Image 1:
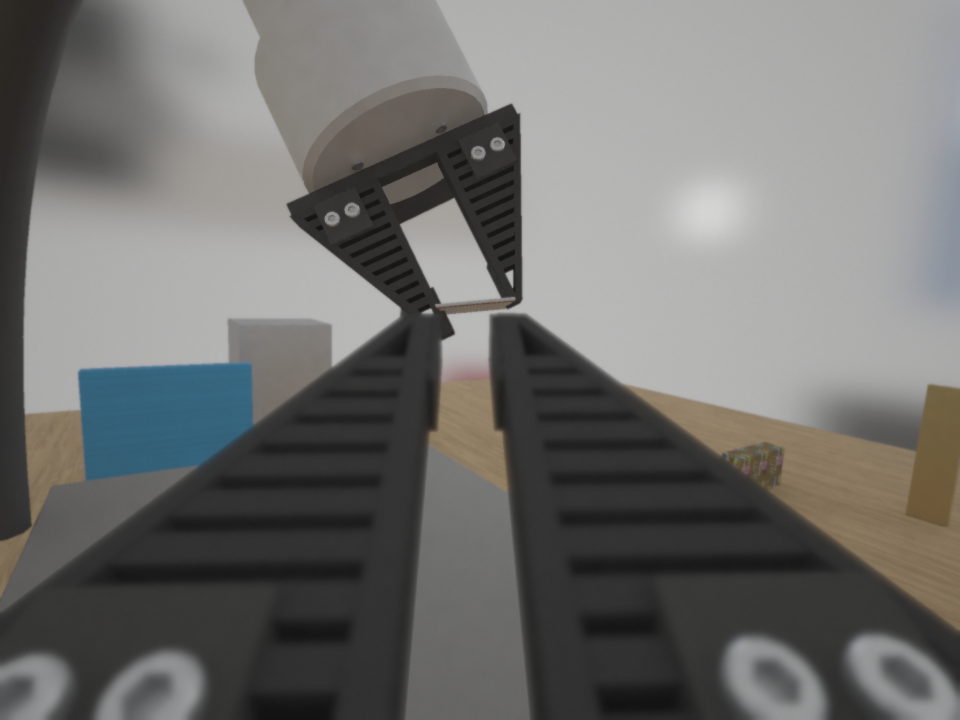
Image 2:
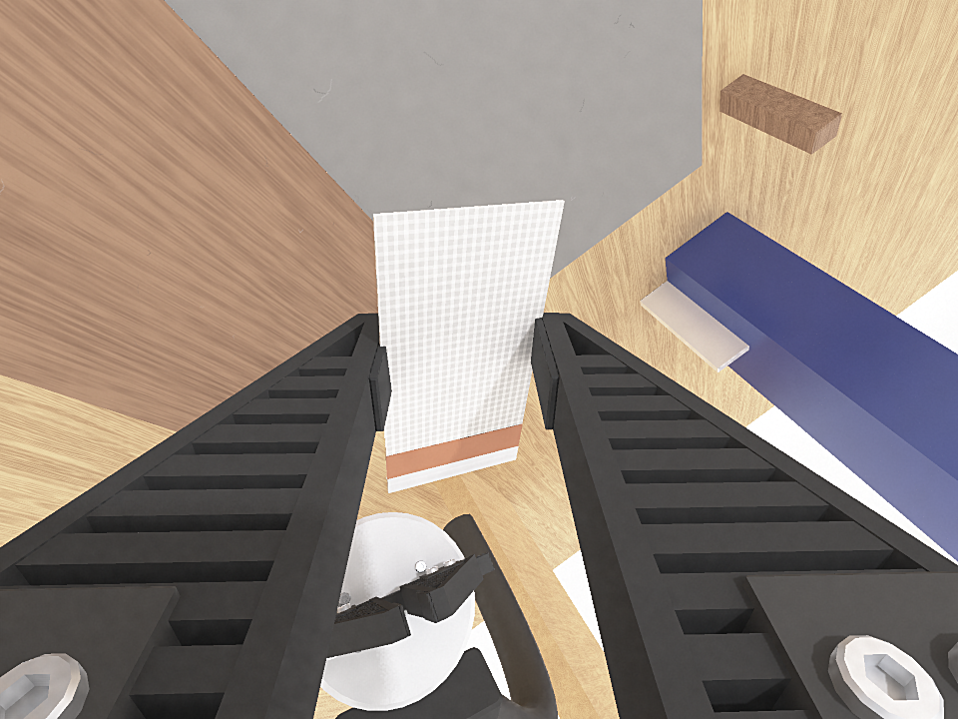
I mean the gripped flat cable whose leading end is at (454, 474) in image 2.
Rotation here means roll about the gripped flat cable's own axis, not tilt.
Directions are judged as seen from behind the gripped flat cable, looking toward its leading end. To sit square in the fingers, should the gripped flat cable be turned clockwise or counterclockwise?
clockwise
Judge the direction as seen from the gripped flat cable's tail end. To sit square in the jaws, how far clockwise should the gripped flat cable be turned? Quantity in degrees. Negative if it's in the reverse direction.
+20
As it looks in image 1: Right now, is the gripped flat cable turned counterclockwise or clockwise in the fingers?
clockwise
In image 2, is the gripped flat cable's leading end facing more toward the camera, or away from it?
away
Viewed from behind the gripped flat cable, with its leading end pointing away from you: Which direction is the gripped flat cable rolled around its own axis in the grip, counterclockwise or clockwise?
counterclockwise
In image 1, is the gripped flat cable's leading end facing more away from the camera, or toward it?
toward
